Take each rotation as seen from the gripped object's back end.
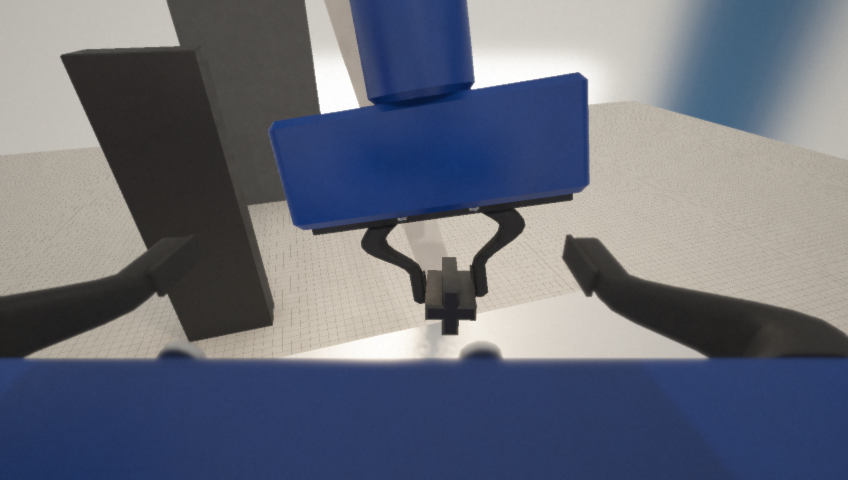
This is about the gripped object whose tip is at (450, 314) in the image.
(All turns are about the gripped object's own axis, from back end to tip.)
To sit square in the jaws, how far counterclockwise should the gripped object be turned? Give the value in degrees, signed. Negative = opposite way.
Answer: -9
